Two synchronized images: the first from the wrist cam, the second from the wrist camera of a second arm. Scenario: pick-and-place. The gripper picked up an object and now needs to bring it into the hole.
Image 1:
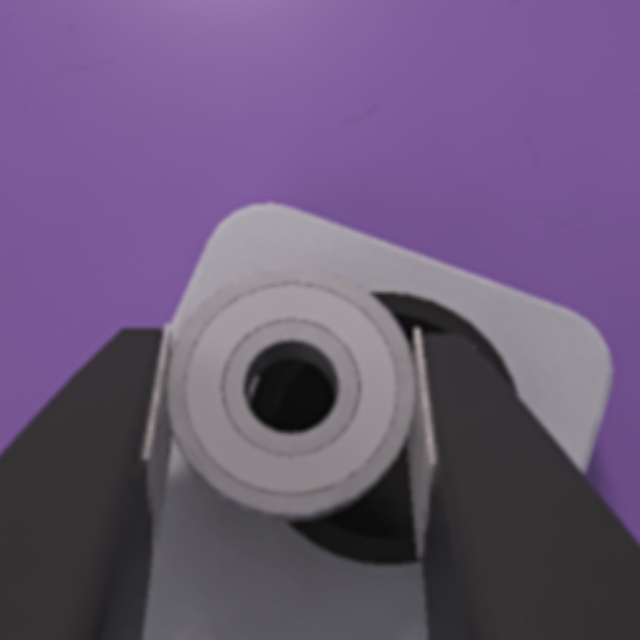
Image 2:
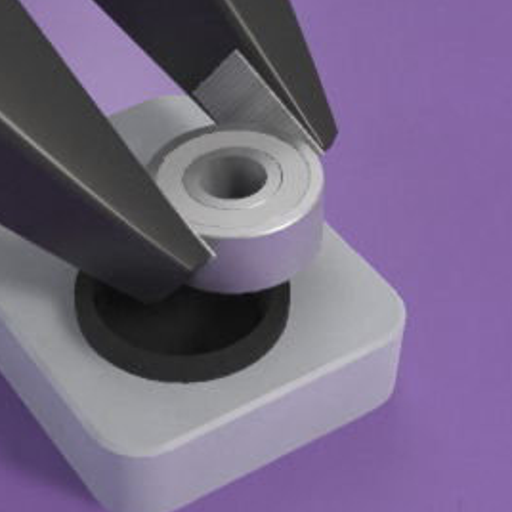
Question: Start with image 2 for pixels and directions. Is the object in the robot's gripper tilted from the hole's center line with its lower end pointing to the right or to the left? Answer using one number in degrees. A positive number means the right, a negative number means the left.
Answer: 3
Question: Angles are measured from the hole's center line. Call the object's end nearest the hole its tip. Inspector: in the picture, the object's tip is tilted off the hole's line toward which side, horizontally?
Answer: Right
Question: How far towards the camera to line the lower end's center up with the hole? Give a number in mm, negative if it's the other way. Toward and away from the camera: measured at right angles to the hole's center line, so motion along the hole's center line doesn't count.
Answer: 10.3
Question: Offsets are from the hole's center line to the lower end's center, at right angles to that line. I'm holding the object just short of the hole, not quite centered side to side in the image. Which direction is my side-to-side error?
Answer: Rightward.
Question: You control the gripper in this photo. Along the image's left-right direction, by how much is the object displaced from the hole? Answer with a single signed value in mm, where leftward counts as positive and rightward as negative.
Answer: -9.5 mm
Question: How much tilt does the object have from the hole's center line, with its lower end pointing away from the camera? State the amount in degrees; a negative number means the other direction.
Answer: -3
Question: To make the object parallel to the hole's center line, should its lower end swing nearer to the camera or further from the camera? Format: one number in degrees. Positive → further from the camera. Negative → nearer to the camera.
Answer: 3
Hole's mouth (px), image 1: (386, 422)
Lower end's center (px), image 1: (291, 402)
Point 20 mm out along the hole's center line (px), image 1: (400, 389)
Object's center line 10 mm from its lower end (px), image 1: (291, 390)
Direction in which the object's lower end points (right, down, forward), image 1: [-0.03, 0.26, 0.97]
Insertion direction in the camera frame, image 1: [-0.04, 0.33, 0.94]
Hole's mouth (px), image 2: (182, 288)
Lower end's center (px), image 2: (234, 232)
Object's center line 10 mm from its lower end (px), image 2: (233, 191)
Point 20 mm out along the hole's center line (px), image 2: (182, 208)
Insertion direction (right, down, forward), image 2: [0.03, 0.62, 0.78]
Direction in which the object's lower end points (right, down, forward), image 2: [0.08, 0.66, 0.75]
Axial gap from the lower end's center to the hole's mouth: 4.6 mm
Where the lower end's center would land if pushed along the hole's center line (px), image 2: (233, 250)
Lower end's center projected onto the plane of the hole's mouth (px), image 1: (291, 409)
